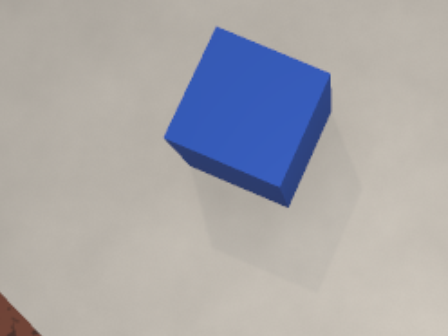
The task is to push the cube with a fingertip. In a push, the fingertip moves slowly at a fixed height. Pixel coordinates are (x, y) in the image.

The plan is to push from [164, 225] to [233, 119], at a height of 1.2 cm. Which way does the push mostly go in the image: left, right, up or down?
up

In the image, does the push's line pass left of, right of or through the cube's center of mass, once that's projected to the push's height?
Left of it

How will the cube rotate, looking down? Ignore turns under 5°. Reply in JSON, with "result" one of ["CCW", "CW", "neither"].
{"result": "CW"}
